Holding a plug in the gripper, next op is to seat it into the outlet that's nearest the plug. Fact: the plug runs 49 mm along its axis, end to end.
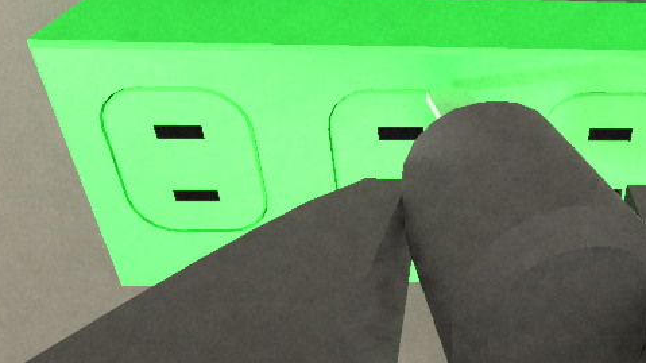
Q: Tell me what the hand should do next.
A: Tilt the plug's rear end 15° left and 8° away from the camera, pivoting on its tip. Shift the plug 6.5 mm left and 9.5 mm away from the camera. Then push it straight in.
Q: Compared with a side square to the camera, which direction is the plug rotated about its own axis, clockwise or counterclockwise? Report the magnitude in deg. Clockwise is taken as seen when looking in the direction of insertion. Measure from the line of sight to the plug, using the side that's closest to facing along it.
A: clockwise, 26°
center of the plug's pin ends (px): x=446, y=129
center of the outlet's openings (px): x=402, y=165
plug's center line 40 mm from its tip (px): x=536, y=281
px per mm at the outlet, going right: 6.0
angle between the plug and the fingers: 22°
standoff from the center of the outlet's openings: 2.6 mm
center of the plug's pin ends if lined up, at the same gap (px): x=401, y=174
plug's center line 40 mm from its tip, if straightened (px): x=436, y=322
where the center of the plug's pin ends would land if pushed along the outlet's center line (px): x=446, y=121
